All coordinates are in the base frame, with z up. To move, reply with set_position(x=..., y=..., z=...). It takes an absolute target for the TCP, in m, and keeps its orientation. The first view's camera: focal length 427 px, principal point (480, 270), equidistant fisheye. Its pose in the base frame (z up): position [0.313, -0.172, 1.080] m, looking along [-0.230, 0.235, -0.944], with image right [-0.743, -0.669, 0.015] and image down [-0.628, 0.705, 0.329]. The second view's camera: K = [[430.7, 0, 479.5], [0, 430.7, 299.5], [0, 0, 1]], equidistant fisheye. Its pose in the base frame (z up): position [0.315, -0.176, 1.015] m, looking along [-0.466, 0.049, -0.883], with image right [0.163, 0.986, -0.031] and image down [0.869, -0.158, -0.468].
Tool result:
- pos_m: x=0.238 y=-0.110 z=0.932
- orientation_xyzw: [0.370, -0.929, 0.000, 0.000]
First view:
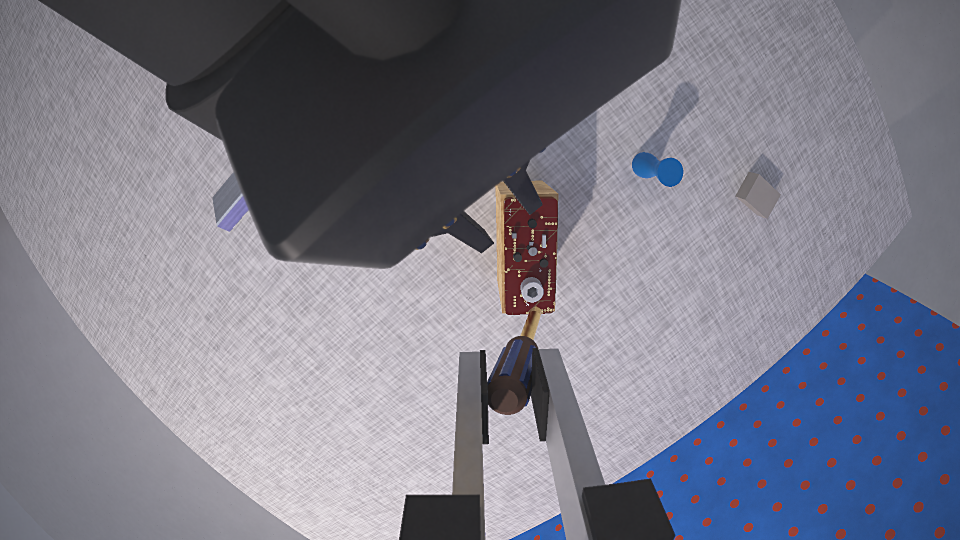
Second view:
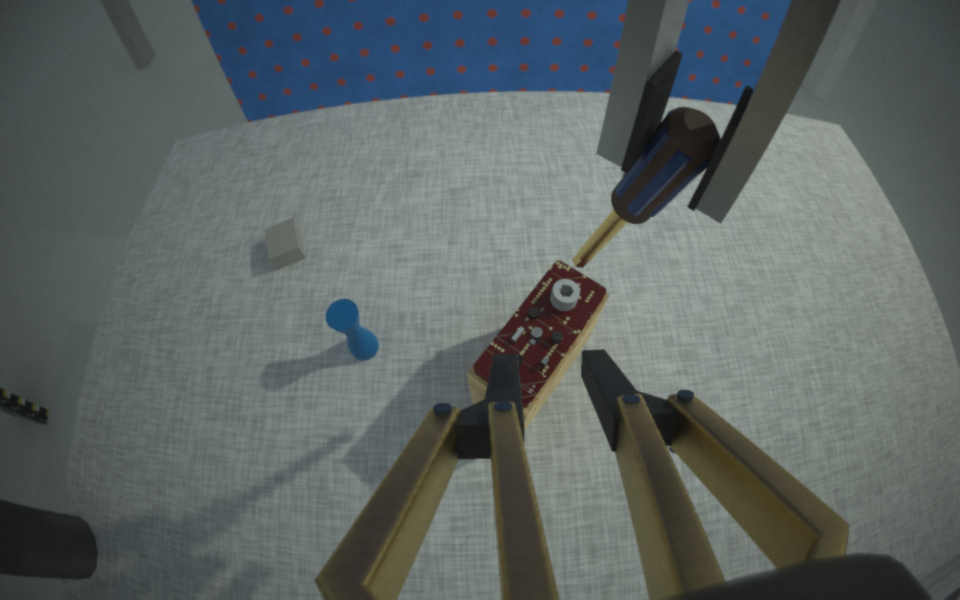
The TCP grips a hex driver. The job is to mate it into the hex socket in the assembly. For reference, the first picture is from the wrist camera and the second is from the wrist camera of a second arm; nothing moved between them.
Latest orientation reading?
[0.370, -0.929, 0.000, 0.000]

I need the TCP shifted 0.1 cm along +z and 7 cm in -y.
set_position(x=0.238, y=-0.180, z=0.933)
